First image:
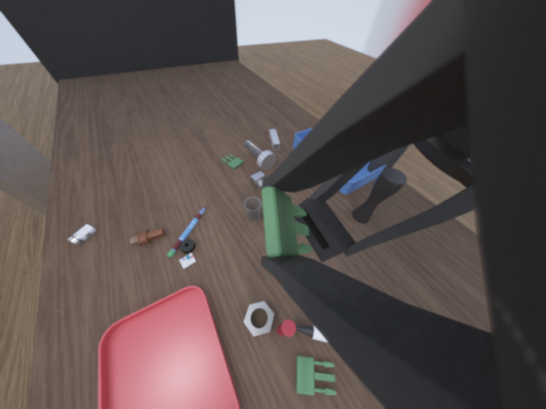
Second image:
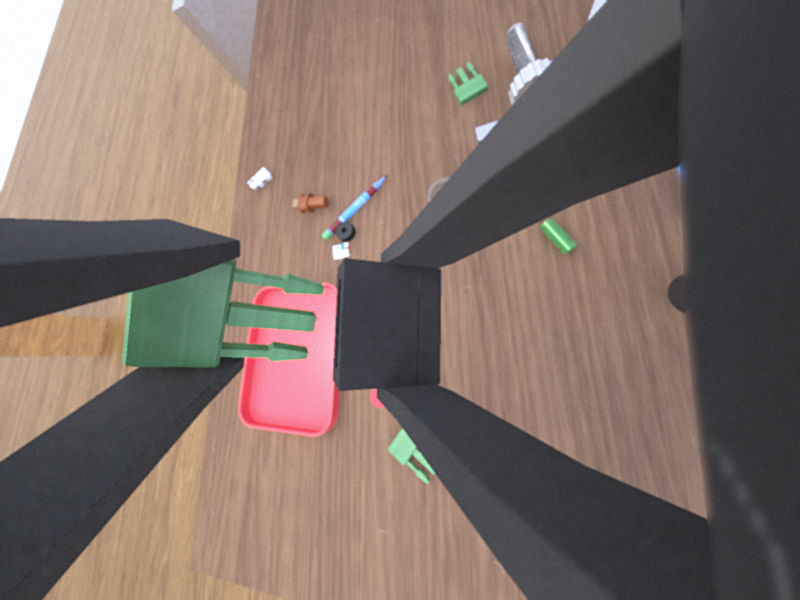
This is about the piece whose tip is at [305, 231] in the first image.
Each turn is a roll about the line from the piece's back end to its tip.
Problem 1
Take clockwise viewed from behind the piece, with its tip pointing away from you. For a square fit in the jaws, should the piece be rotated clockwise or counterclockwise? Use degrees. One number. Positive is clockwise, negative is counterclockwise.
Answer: 12
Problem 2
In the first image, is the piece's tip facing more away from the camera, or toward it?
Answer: Away
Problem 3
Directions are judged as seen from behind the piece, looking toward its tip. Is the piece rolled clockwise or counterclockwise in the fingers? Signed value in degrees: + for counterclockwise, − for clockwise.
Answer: 12
